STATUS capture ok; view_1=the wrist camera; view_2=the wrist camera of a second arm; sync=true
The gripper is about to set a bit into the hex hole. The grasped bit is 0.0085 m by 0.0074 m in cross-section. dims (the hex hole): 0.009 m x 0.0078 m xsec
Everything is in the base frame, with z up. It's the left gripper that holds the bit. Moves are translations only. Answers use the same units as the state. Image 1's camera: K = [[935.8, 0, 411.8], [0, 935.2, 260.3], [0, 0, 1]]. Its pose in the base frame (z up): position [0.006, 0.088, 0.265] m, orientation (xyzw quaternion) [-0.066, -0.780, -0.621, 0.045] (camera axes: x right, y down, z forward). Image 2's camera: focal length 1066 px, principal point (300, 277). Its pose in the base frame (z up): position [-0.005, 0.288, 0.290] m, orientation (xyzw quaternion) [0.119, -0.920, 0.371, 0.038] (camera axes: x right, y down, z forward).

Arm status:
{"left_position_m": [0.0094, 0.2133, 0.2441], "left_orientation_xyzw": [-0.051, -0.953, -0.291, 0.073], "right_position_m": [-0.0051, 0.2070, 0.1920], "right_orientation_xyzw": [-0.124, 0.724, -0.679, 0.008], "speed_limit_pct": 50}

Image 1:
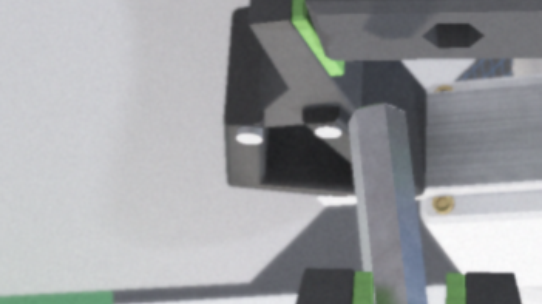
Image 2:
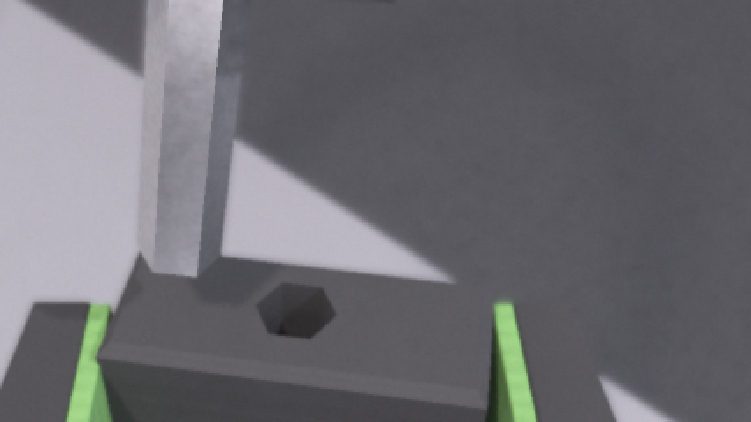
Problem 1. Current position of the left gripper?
[0.0094, 0.2133, 0.2441]
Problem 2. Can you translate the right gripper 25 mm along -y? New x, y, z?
[-0.0051, 0.1820, 0.1920]
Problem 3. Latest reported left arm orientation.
[-0.051, -0.953, -0.291, 0.073]
